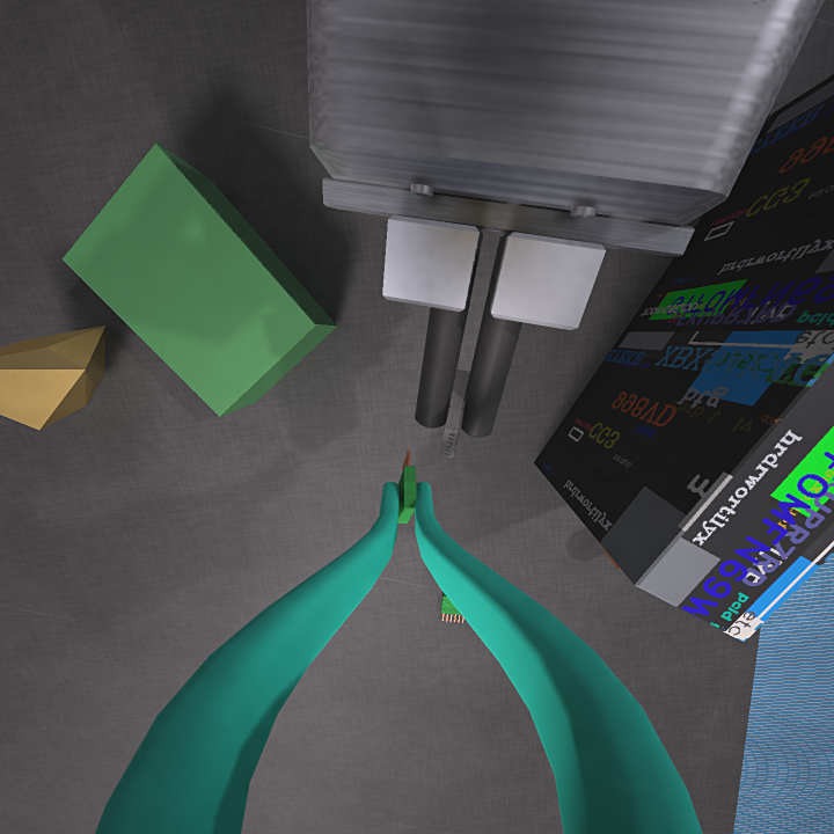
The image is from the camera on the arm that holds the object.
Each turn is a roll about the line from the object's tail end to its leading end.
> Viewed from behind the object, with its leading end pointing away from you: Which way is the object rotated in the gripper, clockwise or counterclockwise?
clockwise
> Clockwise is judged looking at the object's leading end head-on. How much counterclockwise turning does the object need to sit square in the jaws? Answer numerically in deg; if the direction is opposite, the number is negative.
-9
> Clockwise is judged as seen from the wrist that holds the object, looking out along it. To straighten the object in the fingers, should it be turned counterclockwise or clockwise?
counterclockwise
